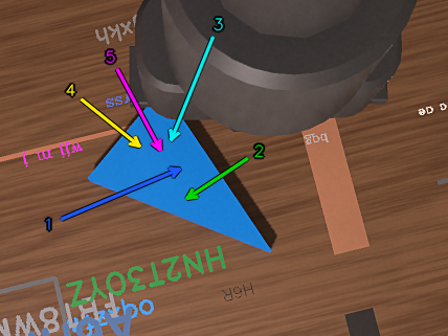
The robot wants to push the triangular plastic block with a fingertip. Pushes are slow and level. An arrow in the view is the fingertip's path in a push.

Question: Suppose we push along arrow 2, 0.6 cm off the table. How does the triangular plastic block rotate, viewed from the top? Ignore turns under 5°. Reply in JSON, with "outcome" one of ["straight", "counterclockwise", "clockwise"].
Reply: {"outcome": "clockwise"}
